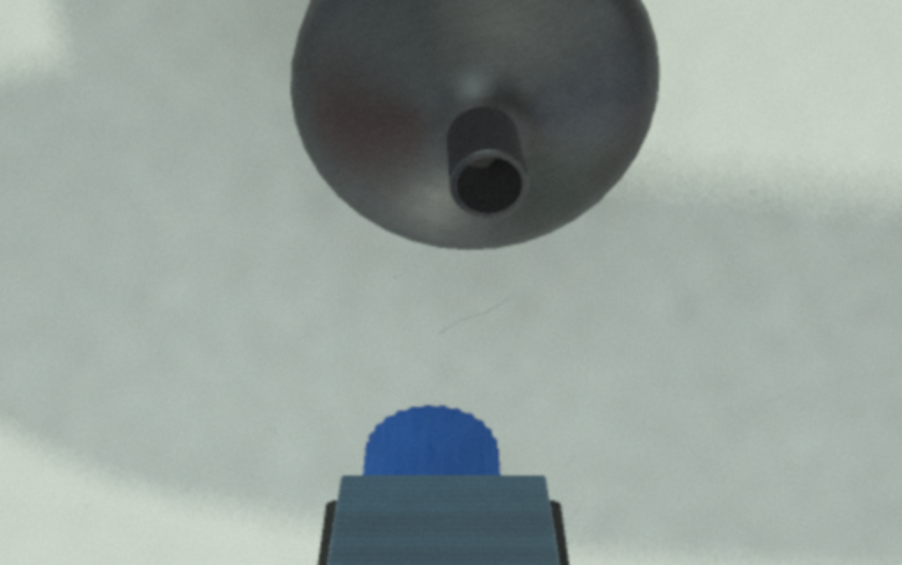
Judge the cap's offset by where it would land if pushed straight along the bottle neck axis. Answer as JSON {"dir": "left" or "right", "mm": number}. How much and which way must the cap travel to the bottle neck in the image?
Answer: {"dir": "right", "mm": 9}
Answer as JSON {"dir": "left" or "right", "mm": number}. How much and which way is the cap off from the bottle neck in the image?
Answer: {"dir": "left", "mm": 9}
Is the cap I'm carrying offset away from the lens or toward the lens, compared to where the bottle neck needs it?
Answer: It's offset away from the lens.
